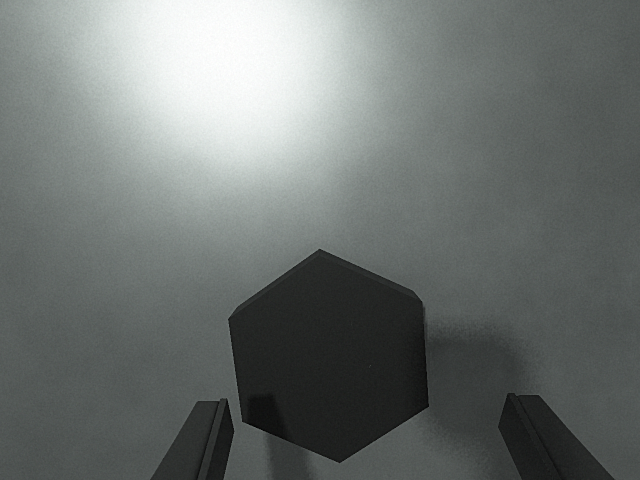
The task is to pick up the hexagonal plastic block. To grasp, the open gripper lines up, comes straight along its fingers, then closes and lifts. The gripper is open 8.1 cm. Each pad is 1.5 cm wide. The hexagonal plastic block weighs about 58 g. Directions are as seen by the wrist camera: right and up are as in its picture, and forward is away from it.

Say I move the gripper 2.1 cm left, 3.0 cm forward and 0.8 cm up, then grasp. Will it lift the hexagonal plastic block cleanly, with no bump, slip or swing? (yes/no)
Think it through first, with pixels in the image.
Open fingertips: (195, 357) and (408, 353)
Their height above the table: 1.2 cm
Way in: a finger hits the hexagonal plastic block at (410, 376).
Answer: no
